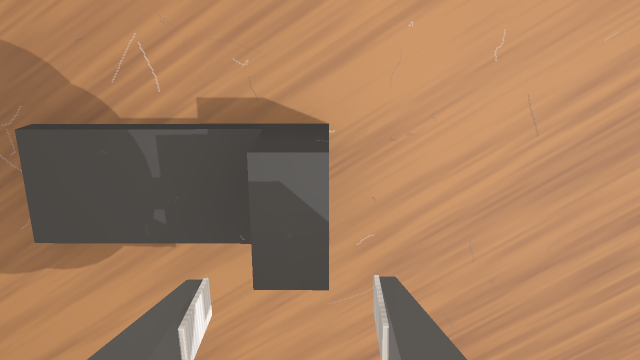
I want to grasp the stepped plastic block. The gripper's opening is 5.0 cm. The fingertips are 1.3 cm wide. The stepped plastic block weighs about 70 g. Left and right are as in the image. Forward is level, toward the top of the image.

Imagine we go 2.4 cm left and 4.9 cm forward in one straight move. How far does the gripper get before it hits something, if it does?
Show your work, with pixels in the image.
Path of the gripper's tip: (291, 294) to (204, 137)
Height above the table: 3.9 cm to 3.9 cm
After 3.2 cm, a finger hits the stepped plastic block at (328, 188).
Answer: About 3.2 cm
